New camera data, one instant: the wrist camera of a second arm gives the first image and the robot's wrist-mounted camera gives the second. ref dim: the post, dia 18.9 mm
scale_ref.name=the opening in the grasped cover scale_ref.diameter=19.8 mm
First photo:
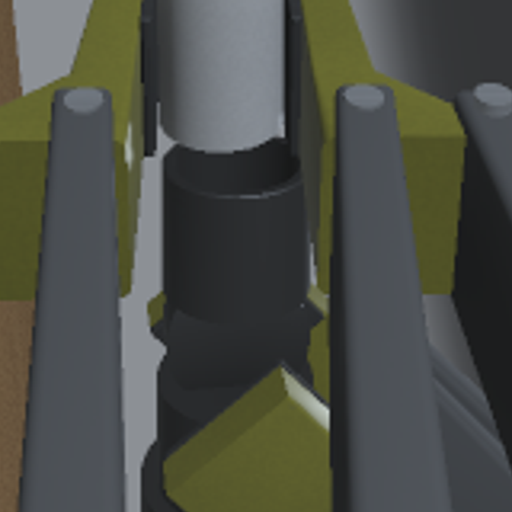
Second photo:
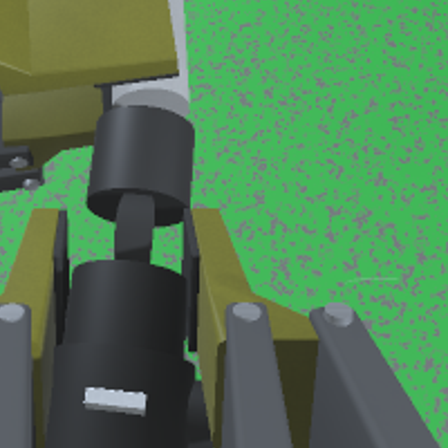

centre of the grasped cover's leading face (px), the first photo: [236, 161]
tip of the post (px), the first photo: [221, 118]
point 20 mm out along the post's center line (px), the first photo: [222, 231]
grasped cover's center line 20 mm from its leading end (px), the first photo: [235, 281]
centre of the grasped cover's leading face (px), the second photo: [145, 129]
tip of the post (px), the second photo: [150, 109]
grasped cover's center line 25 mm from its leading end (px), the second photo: [135, 230]
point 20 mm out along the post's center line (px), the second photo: [153, 184]
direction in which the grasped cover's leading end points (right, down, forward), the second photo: [0.11, -0.87, 0.48]
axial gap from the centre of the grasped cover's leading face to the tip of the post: 6.7 mm
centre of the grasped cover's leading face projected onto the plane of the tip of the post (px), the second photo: [145, 104]
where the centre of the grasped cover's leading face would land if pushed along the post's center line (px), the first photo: [236, 122]

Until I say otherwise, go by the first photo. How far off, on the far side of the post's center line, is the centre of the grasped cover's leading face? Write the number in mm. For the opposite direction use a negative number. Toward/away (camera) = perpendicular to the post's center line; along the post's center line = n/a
-1.1

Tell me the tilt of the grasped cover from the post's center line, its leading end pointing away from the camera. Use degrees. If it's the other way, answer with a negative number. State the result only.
7

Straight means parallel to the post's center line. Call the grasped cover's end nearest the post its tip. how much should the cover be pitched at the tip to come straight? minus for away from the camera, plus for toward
+7°

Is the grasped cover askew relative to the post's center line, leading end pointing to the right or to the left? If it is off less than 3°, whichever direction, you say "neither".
neither

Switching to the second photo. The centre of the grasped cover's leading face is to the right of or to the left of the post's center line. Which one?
left

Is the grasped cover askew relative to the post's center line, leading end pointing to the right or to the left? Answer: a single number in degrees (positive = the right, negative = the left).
7

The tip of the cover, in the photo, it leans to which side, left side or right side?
right
